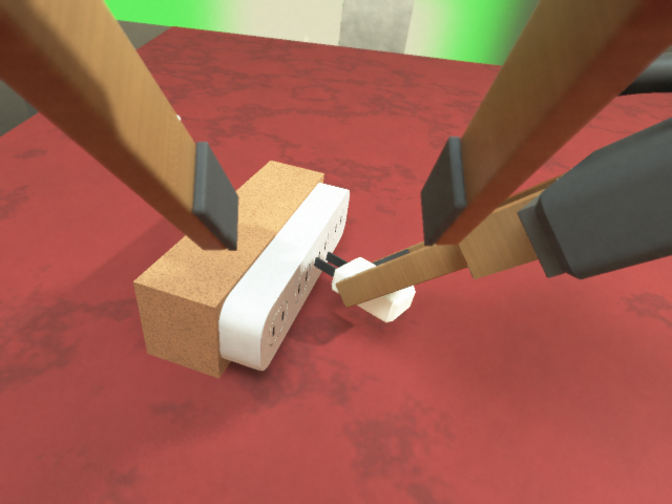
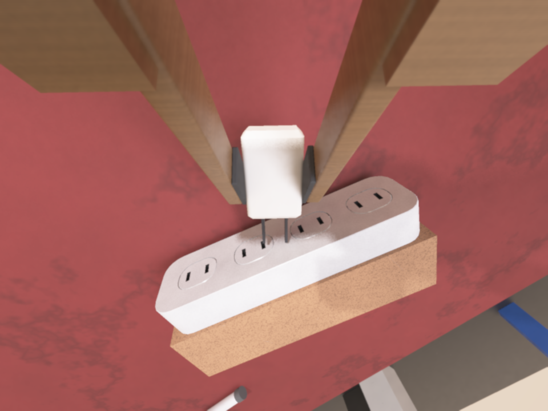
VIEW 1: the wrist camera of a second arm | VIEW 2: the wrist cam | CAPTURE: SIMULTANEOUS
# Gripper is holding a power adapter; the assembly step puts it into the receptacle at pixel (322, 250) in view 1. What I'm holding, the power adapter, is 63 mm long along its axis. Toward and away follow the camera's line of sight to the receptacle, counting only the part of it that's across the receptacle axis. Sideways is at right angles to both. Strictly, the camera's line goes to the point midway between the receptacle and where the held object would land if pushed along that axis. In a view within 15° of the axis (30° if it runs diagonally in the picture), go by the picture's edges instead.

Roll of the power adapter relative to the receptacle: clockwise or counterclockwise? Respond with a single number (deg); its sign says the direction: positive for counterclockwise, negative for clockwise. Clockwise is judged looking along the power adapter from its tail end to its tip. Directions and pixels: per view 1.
-9

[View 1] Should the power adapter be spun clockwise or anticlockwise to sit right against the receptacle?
anticlockwise

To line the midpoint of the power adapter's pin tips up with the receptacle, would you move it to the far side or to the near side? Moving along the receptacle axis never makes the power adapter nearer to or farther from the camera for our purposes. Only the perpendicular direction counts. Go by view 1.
Far side

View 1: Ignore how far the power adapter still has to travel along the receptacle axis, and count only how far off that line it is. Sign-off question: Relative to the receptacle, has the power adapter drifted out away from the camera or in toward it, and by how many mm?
In toward the camera, 14.7 mm

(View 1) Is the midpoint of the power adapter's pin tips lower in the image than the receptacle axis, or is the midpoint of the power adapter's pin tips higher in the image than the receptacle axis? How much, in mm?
Lower, 5.0 mm

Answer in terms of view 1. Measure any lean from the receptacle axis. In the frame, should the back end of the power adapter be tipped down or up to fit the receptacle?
up

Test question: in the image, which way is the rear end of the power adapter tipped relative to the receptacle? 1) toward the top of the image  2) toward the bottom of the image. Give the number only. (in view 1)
2

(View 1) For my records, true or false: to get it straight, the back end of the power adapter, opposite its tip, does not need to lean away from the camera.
False
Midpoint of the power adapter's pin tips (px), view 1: [321, 258]
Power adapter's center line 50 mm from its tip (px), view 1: [385, 295]
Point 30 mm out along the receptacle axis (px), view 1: [364, 262]
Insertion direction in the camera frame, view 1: [-0.95, -0.26, 0.18]
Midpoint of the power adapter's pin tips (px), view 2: [275, 240]
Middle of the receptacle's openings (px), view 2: [253, 248]
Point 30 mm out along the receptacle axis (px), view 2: [231, 211]
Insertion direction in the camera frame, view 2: [0.35, 0.78, 0.52]
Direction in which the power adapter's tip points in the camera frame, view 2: [0.02, 0.87, 0.49]
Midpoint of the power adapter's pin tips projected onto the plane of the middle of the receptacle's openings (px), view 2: [277, 244]
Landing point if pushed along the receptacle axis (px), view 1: [315, 256]
